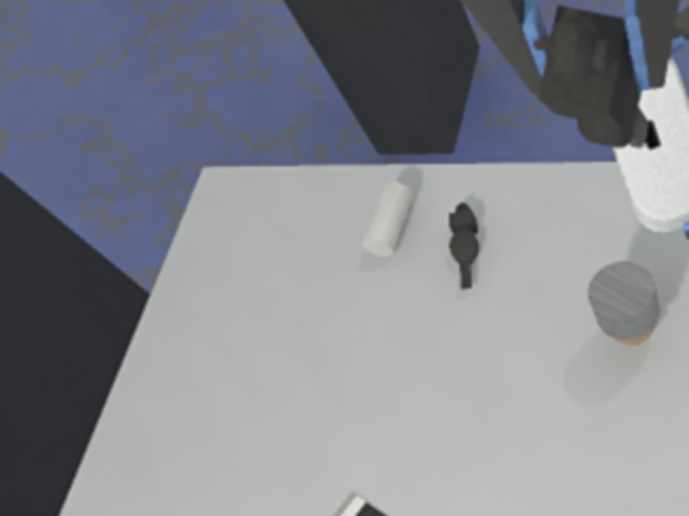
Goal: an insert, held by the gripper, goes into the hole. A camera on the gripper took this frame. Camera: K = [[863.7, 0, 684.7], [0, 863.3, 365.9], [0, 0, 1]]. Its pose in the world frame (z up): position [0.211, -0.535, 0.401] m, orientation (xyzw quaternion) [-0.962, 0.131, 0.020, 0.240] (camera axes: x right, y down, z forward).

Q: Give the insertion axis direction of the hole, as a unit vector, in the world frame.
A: [0.00, 0.48, -0.88]

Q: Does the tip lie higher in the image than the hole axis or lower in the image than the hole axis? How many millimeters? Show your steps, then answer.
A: Tip at (639, 133), hole at (650, 134)
Gap along the axis ≈ 24.4 mm
Pushed straight in, it lands at (642, 161)
Its miss has a component of 26.5 px down in the image
Scale that way ≈ 4.28 px/mm
Offset = 26.5 / 4.28 = 6.2 mm
Final answer: 6.2 mm lower

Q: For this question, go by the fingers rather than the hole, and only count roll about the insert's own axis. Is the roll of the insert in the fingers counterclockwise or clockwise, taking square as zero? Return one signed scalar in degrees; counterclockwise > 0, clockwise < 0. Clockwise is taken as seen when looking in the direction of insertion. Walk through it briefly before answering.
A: Across its tip, its midline runs from (636, 148) to (643, 118)
Square in the fingers, that would run from (640, 148) to (639, 118)
So it's rolled about 16° clockwise
Final answer: -16

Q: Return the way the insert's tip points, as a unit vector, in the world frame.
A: [0.15, 0.48, -0.87]

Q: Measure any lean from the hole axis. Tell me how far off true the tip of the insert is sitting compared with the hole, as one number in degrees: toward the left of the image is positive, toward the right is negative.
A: -8°

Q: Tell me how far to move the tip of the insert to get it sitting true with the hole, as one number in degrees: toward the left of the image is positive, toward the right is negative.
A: 8°

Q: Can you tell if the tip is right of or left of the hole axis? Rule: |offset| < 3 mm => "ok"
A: ok

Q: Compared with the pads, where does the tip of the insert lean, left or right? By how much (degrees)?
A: 5° right

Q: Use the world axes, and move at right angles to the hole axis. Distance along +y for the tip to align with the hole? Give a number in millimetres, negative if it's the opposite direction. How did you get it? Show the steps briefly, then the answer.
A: Move right ≈ 1.9 mm, along [0.97, -0.23, -0.12]
Move down in the image ≈ -6.2 mm, along [-0.26, -0.85, -0.46]
y: 1.9 × -0.23 + -6.2 × -0.85 = 4.8 mm
Final answer: 4.8

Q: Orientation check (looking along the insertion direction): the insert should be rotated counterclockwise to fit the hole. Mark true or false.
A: True

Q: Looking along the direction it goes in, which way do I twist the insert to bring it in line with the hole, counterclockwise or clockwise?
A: Twist it 32° counterclockwise.

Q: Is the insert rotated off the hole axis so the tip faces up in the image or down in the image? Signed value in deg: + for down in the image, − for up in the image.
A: -3

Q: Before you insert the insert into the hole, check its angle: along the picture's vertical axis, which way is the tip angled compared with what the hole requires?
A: Up

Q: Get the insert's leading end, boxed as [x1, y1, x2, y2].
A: [629, 117, 649, 149]

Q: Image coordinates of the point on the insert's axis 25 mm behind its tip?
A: (616, 102)

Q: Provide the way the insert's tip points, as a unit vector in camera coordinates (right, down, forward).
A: [0.12, -0.05, 0.99]

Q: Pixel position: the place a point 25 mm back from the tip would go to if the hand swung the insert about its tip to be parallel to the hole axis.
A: (636, 95)
